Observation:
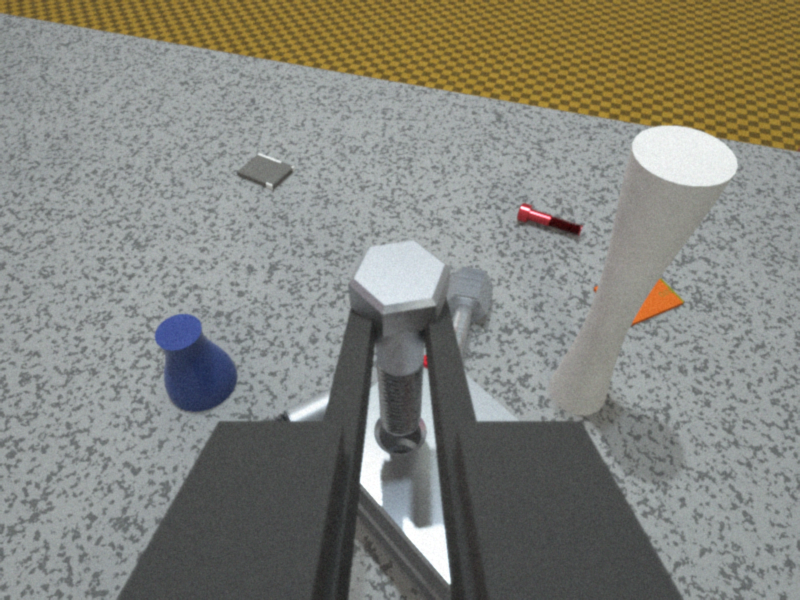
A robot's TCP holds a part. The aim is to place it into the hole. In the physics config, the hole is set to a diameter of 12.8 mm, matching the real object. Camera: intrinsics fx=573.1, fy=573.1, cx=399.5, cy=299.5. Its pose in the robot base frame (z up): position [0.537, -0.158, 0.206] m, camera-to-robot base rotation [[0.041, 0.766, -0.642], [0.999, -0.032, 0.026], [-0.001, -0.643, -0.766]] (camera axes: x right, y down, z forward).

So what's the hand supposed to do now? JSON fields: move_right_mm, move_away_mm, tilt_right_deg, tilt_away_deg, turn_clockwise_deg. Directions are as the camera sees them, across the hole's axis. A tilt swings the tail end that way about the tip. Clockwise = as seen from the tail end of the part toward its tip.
{"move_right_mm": 0.0, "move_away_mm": 0.3, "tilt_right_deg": 0, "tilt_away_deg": 0, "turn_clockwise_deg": 0}
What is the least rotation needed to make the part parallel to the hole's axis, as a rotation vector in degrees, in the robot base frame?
[0, 0, 0]
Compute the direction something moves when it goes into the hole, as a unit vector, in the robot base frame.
[0.00, 0.00, -1.00]
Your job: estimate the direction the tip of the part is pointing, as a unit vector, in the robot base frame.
[0.00, 0.00, -1.00]
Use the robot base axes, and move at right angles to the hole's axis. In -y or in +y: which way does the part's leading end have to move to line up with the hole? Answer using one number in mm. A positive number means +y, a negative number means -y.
0
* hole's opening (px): (400, 431)
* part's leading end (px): (400, 418)
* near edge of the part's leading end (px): (400, 436)
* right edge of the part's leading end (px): (420, 418)
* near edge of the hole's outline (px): (400, 451)
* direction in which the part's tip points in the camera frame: [0.00, 0.64, 0.77]
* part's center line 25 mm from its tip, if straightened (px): (400, 370)
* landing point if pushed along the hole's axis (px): (400, 432)
